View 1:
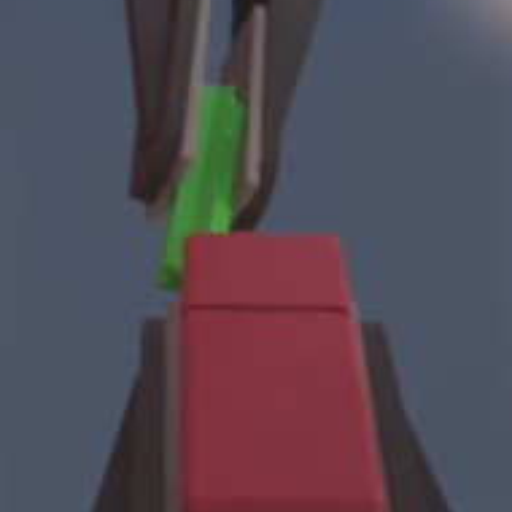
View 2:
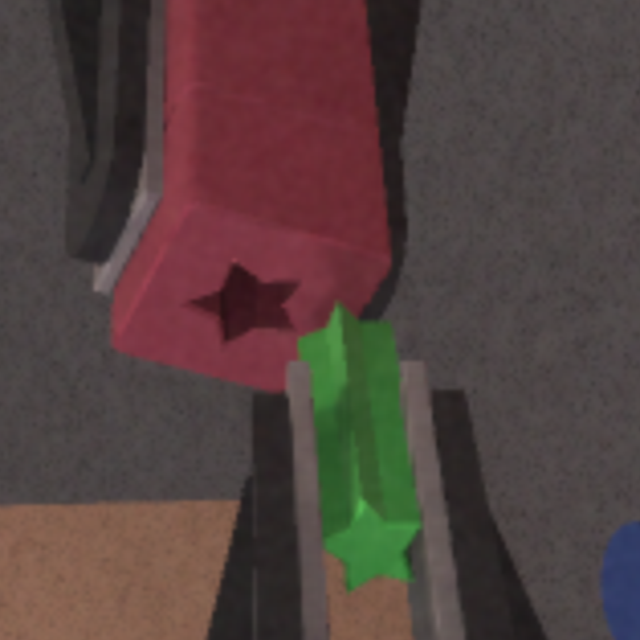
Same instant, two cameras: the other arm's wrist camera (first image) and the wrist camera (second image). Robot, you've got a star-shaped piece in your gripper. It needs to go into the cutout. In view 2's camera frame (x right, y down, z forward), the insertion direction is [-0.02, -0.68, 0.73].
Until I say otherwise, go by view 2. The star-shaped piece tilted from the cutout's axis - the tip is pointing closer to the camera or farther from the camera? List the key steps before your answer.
If it were straight, the star-shaped piece would be seen about 48° from end-on
It's seen about 28° from end-on
Its back end leans 48 - 28 = 20° closer to the camera, so its tip points farther from the camera
So: Farther

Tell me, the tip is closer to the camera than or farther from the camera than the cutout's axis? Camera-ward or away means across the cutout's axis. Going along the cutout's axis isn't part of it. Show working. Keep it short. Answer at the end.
View 2: tip at [347, 341], cutout at [249, 307]
View 1: tip at [185, 284], cutout at [257, 294]
Let g be the gap along the axis, d the offset away from view 2's camera, and s the offset to the right in view 2
s ≈ 8.2 mm
In view 2 it looks 3.2 mm out along the axis: 0.73 g + 0.68 d - 0.02 s = 3.2
In view 1 it looks 1.9 mm out along the axis: 0.61 g - 0.67 d + 0.42 s = 1.9
Solving: g = 1.3 mm, d = 3.5 mm
So: Farther
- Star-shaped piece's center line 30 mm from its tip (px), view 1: [215, 107]
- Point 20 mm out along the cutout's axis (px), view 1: [250, 204]
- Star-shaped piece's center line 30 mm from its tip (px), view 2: [370, 537]
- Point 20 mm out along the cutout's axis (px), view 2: [254, 495]
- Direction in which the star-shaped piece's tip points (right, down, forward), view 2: [-0.01, -0.39, 0.92]
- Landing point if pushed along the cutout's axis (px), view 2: [346, 330]
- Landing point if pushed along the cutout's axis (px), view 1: [185, 291]

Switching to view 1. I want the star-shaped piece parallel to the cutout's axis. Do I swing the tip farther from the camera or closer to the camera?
Closer

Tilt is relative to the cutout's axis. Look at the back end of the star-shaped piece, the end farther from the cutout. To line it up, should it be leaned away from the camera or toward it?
Away
